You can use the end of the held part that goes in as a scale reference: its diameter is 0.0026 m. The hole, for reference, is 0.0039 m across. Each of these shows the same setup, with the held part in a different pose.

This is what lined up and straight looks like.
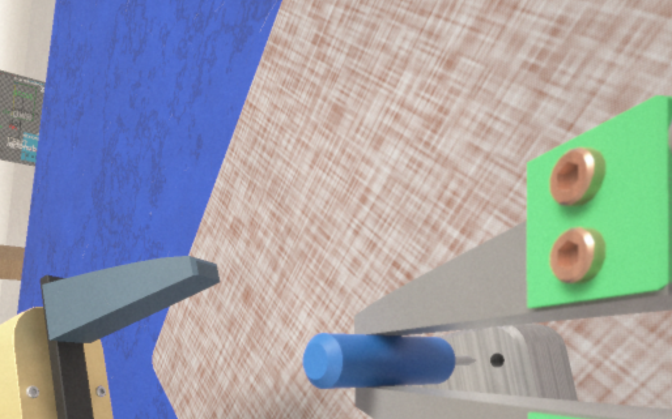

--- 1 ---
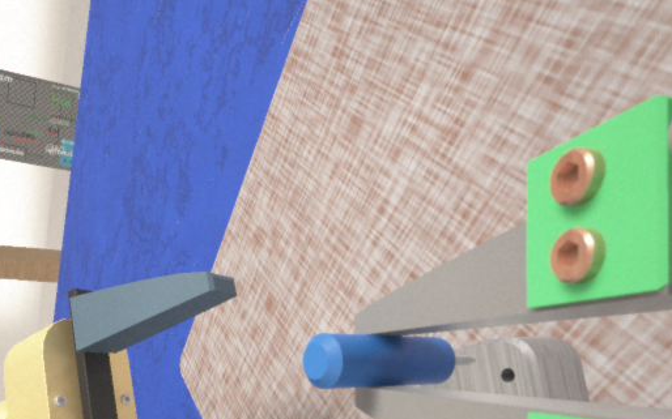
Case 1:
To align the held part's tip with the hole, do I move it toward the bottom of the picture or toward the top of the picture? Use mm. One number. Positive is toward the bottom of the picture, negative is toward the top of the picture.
4.1

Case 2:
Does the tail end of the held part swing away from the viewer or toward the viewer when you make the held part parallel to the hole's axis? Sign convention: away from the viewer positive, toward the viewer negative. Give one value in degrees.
4
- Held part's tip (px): (476, 360)

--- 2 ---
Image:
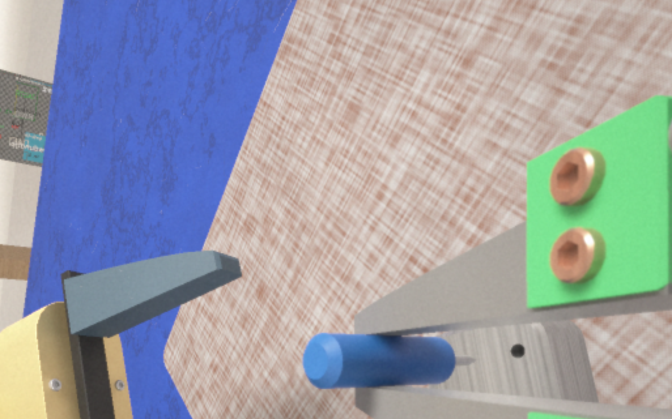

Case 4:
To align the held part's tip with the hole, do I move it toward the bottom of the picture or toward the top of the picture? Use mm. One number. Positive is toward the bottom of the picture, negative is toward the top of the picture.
-2.5

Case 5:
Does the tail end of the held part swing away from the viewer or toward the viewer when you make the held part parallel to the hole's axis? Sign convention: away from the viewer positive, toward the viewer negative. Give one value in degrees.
0
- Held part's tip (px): (476, 360)

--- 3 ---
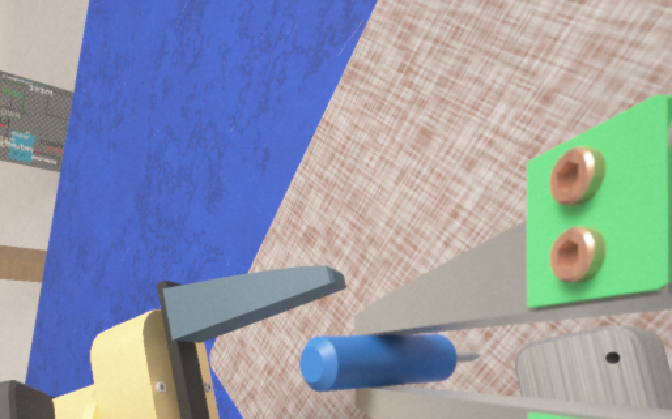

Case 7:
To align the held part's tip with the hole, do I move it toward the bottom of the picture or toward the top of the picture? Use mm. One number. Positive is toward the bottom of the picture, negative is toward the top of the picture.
0.5

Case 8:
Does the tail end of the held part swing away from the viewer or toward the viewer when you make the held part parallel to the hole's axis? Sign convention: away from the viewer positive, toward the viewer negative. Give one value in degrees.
-5
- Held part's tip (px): (480, 355)

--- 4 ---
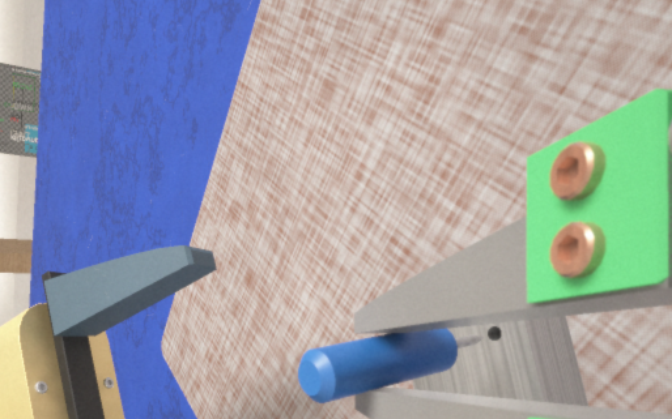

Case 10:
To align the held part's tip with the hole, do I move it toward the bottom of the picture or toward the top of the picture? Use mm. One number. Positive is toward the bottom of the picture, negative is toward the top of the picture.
-0.8

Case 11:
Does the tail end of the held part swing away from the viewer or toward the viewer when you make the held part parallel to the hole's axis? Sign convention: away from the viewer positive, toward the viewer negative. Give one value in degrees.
-3
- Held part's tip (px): (483, 337)
